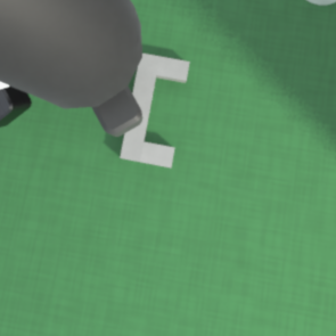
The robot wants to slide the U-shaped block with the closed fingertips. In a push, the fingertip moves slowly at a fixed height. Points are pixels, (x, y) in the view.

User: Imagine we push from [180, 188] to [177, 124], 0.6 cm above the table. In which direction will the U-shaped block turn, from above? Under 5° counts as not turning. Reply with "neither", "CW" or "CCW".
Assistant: neither
